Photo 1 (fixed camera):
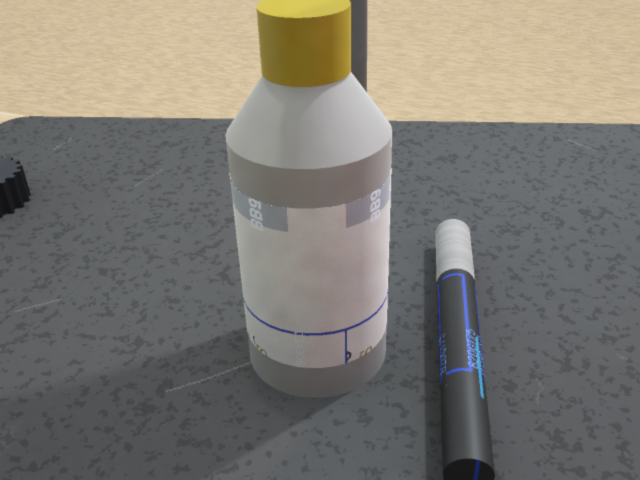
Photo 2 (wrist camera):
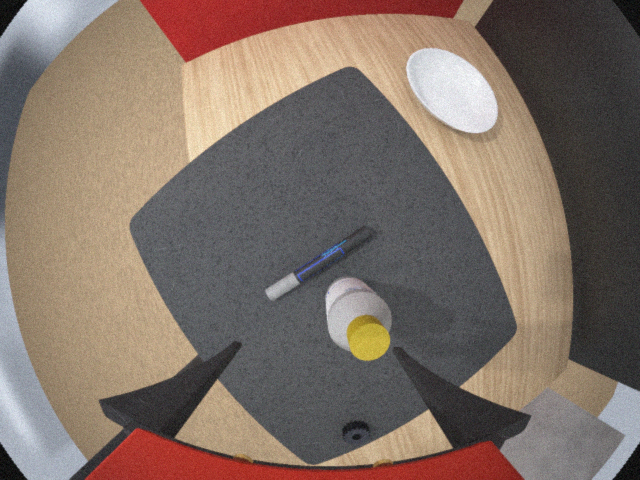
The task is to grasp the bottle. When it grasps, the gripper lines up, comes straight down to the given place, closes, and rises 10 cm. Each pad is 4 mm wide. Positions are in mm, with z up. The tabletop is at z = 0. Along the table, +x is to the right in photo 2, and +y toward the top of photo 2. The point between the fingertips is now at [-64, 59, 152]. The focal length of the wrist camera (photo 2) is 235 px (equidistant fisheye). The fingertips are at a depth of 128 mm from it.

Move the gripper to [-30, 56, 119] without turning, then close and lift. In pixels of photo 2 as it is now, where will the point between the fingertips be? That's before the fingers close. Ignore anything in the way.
[364, 333]

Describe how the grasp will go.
It's held firmly, and lifts cleanly.

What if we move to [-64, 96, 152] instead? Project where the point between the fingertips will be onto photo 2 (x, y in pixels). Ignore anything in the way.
[316, 290]

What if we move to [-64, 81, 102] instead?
[317, 297]

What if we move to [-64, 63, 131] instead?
[317, 332]

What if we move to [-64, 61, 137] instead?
[317, 339]

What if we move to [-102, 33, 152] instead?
[258, 383]

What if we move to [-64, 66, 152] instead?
[317, 340]

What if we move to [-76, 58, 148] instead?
[296, 349]

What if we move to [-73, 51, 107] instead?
[306, 334]
